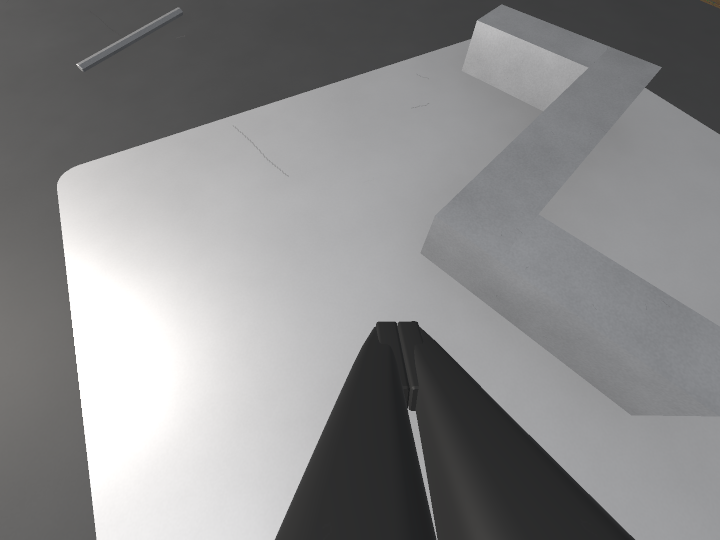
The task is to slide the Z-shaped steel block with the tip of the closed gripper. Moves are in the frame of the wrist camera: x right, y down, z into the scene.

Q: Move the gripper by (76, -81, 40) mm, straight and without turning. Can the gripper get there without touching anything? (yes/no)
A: no
